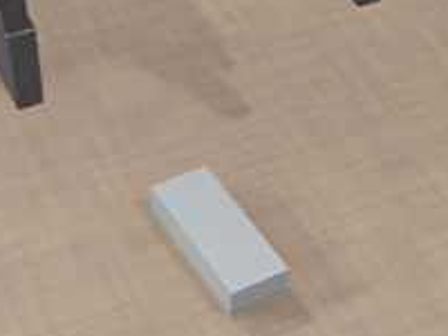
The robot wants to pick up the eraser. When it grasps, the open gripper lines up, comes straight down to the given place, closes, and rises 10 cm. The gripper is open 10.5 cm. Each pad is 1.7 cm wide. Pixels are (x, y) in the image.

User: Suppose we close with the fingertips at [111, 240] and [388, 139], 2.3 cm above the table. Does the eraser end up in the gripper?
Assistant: No
